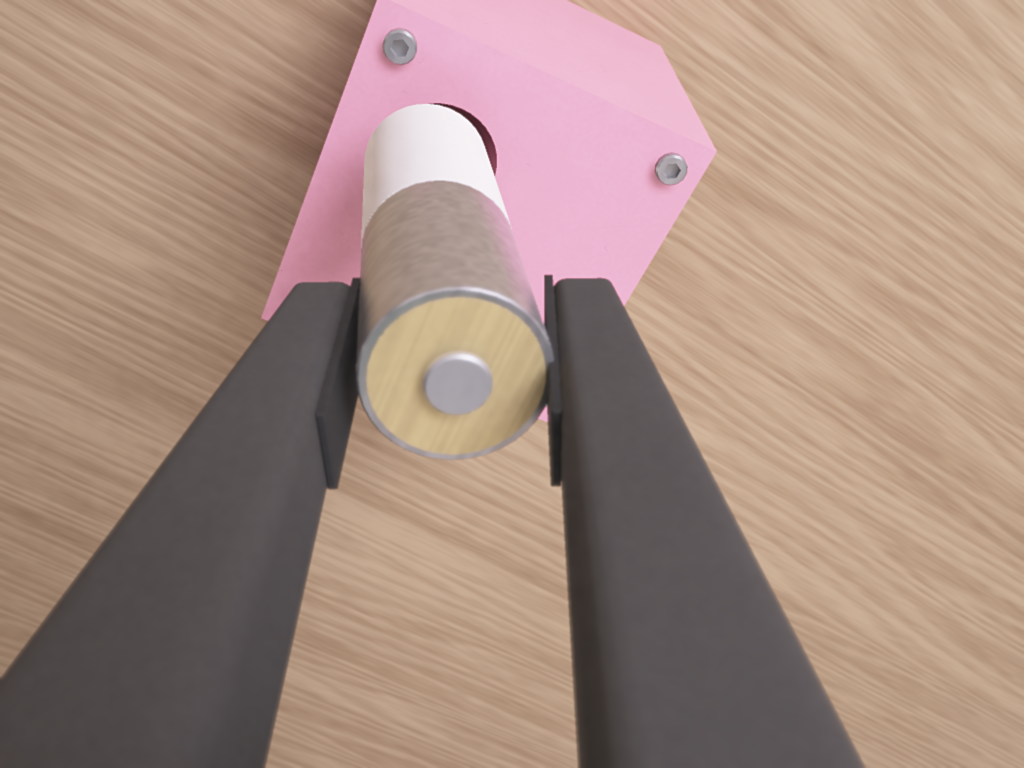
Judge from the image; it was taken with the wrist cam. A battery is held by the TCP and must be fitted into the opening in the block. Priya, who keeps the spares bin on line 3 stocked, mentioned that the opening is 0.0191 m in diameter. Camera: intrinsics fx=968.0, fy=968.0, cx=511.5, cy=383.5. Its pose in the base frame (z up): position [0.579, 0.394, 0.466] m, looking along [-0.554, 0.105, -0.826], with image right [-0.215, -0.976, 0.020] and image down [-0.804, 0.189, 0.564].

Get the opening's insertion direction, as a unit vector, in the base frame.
[0.00, 0.00, -1.00]
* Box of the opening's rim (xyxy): [380, 103, 497, 214]
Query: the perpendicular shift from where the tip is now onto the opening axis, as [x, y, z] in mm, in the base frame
[-4.5, -0.2, 0.0]
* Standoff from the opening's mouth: 12.8 mm
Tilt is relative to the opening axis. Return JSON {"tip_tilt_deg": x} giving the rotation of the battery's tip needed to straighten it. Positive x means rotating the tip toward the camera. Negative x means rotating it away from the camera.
{"tip_tilt_deg": 5}
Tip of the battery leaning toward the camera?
No
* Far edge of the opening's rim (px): (431, 214)
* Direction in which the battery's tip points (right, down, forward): [-0.12, -0.50, 0.86]
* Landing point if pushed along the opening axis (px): (430, 135)
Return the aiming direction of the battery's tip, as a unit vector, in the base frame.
[-0.05, 0.11, -0.99]
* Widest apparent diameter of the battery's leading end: 122 px
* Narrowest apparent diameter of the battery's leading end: 119 px
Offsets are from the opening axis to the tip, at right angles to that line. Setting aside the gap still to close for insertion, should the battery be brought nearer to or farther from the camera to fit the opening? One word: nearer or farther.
farther
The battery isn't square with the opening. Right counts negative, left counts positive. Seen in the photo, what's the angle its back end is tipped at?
-5°
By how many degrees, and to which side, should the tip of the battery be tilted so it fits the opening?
5° to the right
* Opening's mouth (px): (438, 160)
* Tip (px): (426, 165)
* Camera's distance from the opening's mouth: 16.2 cm
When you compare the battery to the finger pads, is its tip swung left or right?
Left
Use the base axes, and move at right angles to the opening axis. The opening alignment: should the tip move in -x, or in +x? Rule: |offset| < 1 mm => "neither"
-x
